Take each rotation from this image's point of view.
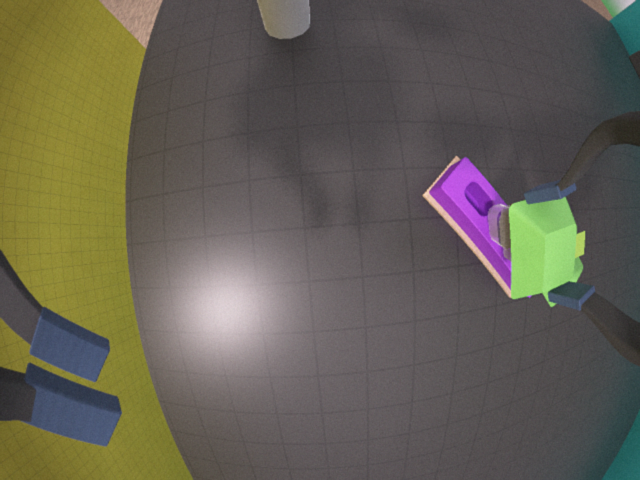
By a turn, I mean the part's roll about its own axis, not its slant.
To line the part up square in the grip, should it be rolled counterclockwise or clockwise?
counterclockwise
